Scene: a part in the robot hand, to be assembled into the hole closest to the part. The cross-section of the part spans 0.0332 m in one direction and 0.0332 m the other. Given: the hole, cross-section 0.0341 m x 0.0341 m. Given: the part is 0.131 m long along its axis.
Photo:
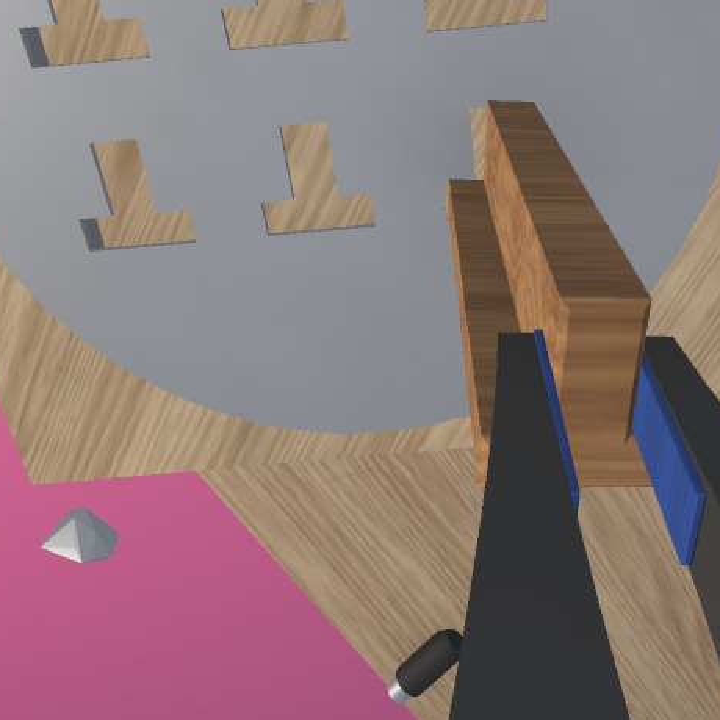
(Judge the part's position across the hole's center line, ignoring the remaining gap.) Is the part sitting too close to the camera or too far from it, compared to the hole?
Too close
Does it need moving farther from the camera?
Yes.
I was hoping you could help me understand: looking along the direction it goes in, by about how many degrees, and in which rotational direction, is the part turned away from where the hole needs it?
7° clockwise
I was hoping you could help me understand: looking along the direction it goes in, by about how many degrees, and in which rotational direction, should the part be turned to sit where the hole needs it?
7° counterclockwise
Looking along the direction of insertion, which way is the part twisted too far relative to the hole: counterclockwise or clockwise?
clockwise
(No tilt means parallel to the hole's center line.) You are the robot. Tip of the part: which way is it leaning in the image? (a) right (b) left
b
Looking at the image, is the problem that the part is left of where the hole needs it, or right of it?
It's right of it.
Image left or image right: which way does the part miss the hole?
Image right
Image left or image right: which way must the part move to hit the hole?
Image left
